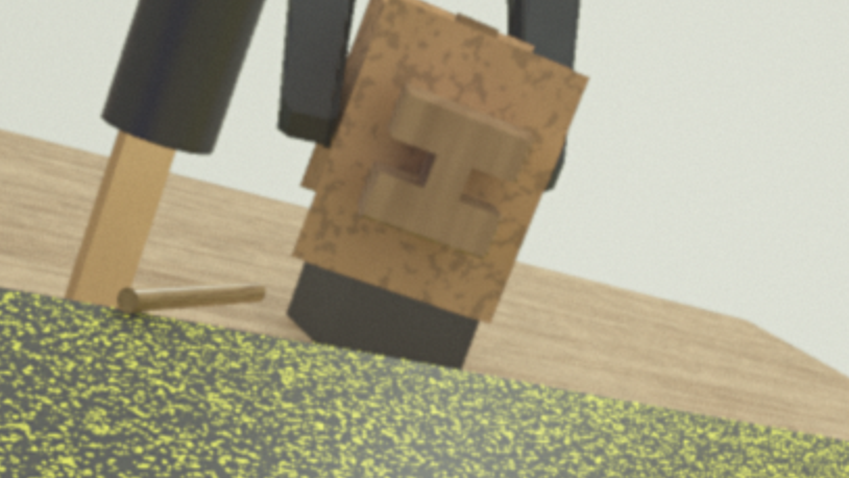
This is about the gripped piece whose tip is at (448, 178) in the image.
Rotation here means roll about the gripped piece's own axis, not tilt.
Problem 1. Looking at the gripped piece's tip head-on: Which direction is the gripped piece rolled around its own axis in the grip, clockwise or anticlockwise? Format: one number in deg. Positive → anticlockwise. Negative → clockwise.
-9

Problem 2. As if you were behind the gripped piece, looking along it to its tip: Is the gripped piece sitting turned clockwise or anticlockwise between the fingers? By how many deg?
Anticlockwise, 9°

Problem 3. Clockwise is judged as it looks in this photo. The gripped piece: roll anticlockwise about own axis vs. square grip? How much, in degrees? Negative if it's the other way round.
-9

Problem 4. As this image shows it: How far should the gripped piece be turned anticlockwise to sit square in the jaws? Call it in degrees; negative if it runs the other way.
9
